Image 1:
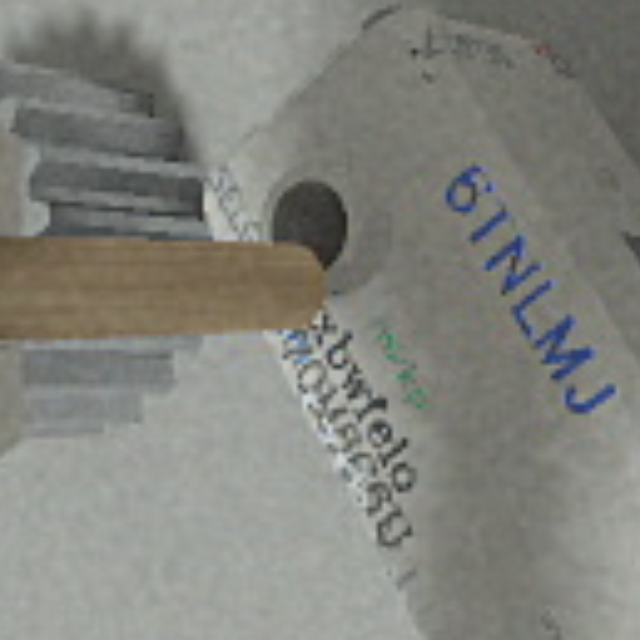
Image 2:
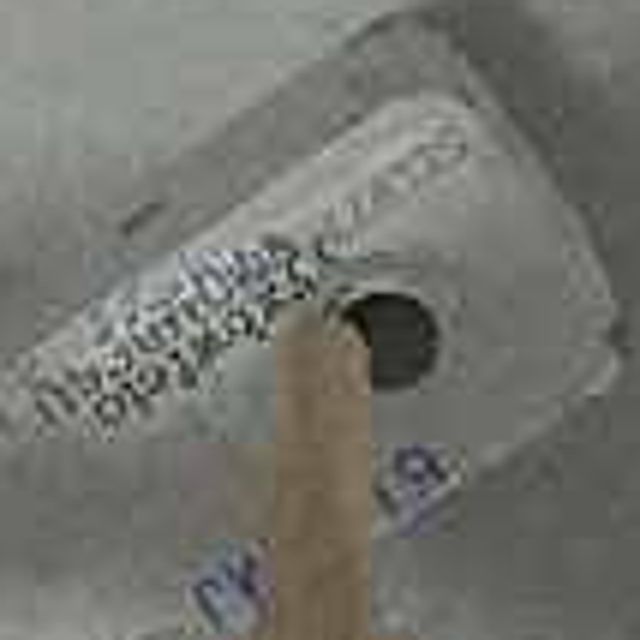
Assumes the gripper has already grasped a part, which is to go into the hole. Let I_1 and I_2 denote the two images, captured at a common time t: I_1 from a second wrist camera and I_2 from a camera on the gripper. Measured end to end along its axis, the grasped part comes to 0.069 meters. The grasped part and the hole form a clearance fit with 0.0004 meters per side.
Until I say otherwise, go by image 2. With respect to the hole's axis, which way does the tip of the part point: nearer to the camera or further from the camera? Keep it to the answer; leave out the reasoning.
Nearer
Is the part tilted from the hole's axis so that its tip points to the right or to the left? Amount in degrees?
Right, 3 deg
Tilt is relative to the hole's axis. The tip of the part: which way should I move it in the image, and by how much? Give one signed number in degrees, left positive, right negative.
3°
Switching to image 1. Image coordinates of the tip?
(289, 286)
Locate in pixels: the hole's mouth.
(308, 227)
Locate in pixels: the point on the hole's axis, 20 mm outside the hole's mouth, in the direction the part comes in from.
(130, 210)
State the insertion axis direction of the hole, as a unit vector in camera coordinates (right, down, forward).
[0.67, 0.04, 0.74]
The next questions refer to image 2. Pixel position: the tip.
(318, 360)
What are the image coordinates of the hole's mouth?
(385, 342)
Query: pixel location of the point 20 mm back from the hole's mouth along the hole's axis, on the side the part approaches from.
(408, 478)
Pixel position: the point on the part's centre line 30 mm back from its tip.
(315, 608)
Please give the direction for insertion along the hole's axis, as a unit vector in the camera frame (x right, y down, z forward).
[-0.04, -0.32, 0.95]
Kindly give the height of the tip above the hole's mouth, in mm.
2 mm
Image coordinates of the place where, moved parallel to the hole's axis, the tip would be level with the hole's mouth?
(316, 346)
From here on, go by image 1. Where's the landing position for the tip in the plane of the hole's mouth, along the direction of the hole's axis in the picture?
(308, 288)
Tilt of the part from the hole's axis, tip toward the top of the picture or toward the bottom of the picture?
Up
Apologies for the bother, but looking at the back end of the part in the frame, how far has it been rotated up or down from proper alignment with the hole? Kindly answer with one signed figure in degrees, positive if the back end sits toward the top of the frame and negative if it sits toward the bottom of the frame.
-2°
